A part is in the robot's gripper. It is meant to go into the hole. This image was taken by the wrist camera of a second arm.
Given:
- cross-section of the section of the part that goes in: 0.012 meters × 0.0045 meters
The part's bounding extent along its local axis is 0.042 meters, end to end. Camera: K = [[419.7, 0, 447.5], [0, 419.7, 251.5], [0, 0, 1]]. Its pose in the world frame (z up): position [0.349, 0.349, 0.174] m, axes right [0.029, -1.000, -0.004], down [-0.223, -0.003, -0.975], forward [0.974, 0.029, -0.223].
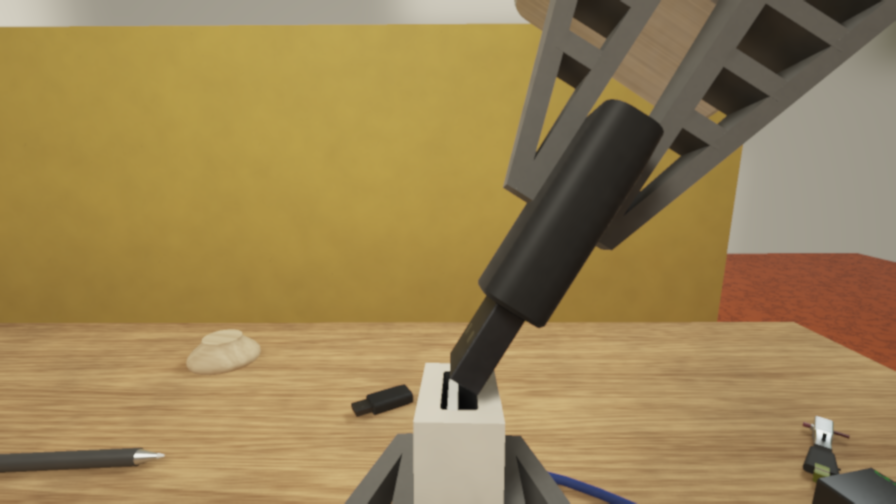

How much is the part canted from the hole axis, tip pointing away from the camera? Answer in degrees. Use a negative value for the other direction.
-7
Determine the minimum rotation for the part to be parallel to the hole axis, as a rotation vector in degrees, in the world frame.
[-32, -6, 3]
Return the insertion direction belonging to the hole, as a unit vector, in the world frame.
[-0.10, 0.00, -1.00]
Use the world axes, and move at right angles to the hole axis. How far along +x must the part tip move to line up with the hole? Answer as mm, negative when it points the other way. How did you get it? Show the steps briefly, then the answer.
Move right ≈ -0.4 mm, along [0.00, -1.00, 0.00]
Move farther from the camera ≈ -0.2 mm, along [1.00, 0.00, -0.10]
x: -0.4 × 0.0 + -0.2 × 1.0 = -0.2 mm
Answer: -0.2
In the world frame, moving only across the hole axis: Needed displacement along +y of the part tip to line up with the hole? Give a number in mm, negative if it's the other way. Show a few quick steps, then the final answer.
Move right ≈ -0.4 mm, along [0.00, -1.00, 0.00]
Move farther from the camera ≈ -0.2 mm, along [1.00, 0.00, -0.10]
y: -0.4 × -1.0 + -0.2 × 0.0 = 0.4 mm
Answer: 0.4
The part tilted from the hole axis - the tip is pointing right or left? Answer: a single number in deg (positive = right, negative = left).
-32
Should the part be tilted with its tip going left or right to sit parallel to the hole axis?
right
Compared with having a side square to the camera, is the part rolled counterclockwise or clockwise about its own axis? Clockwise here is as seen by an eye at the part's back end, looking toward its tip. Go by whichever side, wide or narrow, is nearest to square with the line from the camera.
counterclockwise
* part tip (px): [462, 373]
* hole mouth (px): [459, 388]
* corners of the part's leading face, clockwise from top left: [448, 354], [472, 368], [477, 396], [449, 379]
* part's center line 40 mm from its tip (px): [609, 139]
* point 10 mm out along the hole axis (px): [459, 322]
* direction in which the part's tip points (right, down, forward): [-0.53, 0.85, 0.03]
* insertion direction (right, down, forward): [0.00, 0.99, 0.13]
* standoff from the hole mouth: 2.3 mm
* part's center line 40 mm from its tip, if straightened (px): [464, 88]
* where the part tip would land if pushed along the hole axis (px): [461, 388]
